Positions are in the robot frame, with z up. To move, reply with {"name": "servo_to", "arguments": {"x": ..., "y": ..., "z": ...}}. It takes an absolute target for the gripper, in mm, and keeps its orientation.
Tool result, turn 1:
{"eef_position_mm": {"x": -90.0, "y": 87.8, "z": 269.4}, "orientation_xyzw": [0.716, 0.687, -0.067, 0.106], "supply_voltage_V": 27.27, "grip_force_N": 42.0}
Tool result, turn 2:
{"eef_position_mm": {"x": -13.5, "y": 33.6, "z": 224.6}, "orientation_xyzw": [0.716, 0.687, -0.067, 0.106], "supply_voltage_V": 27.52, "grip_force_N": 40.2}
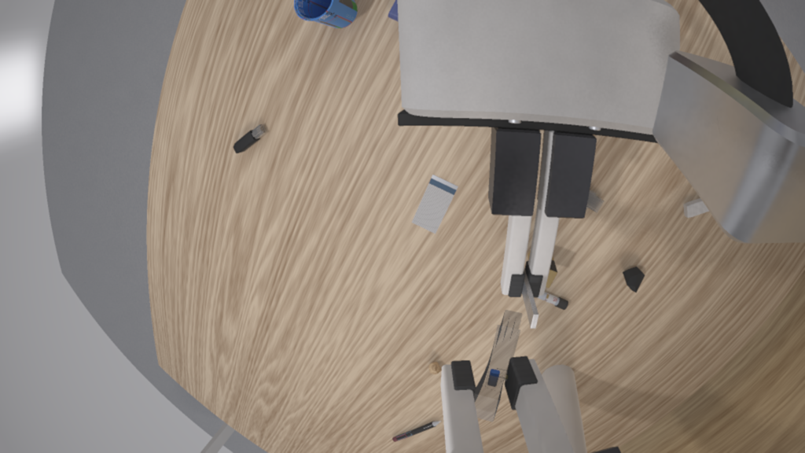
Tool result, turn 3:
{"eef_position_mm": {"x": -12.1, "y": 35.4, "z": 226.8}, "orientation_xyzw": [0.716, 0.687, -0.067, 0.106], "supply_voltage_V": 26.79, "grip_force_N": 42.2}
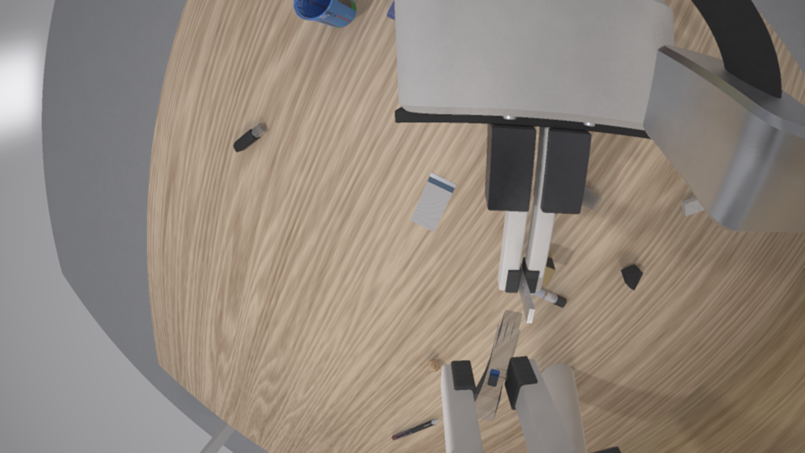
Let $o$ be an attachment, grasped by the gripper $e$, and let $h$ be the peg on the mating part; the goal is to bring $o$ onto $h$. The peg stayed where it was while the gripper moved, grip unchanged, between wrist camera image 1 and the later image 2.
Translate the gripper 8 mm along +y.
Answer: {"name": "servo_to", "arguments": {"x": -12.1, "y": 43.4, "z": 226.8}}

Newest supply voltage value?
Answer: 26.79 V
